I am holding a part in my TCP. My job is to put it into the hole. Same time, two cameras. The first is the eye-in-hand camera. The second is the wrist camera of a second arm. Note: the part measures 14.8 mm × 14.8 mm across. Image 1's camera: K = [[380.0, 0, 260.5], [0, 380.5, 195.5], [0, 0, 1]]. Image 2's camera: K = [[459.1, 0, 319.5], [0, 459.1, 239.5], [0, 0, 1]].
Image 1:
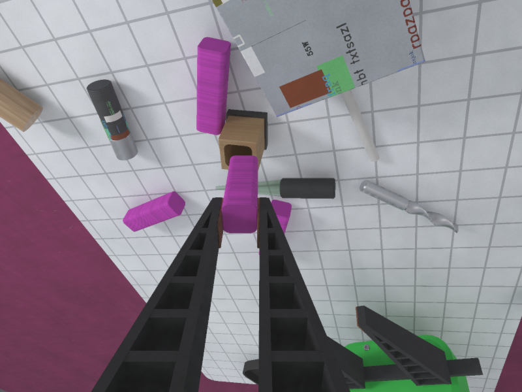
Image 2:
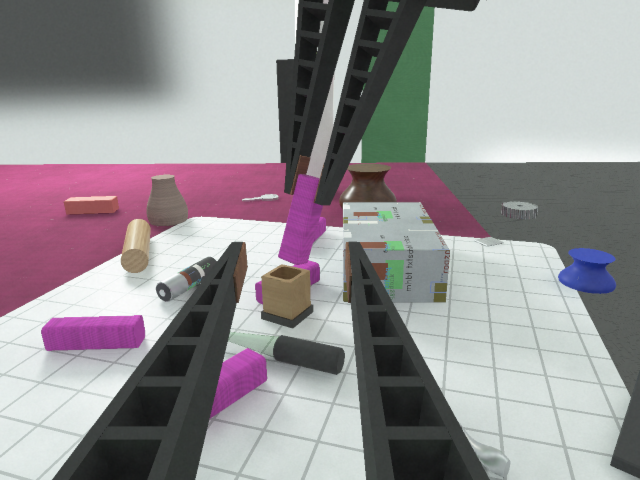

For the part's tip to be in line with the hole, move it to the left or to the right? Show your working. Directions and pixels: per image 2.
Tip at (292, 259), hole at (285, 272)
Gap along the axis ≈ 9.4 mm
Pushed straight in, it lands at (293, 274)
Its miss has a component of 7.4 px to the right
Scale that way ≈ 1.67 px/mm
Offset = 7.4 / 1.67 = 4.4 mm
Answer: left

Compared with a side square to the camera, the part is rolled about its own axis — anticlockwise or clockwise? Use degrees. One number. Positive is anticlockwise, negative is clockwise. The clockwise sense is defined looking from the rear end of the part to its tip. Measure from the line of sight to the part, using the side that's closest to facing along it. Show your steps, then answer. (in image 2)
Across its tip, its midline runs from (282, 255) to (303, 264)
Square to the camera, that would run from (280, 256) to (304, 263)
So it's rolled about 29° clockwise
Answer: -29

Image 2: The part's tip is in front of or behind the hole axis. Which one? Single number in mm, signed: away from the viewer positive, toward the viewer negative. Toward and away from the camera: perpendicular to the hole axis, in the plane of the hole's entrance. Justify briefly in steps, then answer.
Image 2: tip at (292, 259), hole at (285, 272)
Image 1: tip at (244, 168), hole at (238, 156)
Let g be the gap along the axis, d the offset away from image 2's camera, and s the offset to the right in image 2
s ≈ 4.4 mm
In image 2 it looks 7.4 mm out along the axis: 0.92 g + 0.4 d = 7.4
In image 1 it looks 4.9 mm across the axis (right is positive): -0.8 d + 0.6 s = 4.9
Solving: g = 9.3 mm, d = -2.8 mm
Answer: -2.8

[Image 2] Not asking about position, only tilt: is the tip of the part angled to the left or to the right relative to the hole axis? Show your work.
Tip at (292, 259)
30 mm back along its center line: (305, 211)
If it were straight, that would be at (290, 210)
The difference has a component of 14.8 px to the right
At about 1.75 px/mm, that's 14.8 / 1.75 = 8.5 mm
Its rear end leans asin(8.5 / 30) = 16° that way, so its tip points to the left
Answer: left

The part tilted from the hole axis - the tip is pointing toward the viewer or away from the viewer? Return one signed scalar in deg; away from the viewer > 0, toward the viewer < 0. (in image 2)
-6

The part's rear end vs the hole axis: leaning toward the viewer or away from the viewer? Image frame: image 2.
away
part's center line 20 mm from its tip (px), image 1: (242, 185)
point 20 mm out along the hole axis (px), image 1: (230, 180)
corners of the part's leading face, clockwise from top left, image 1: (229, 155), (258, 155), (258, 180), (230, 180)
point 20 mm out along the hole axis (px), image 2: (284, 241)
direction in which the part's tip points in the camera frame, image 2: [-0.26, 0.94, 0.20]
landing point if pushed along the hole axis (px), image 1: (247, 157)
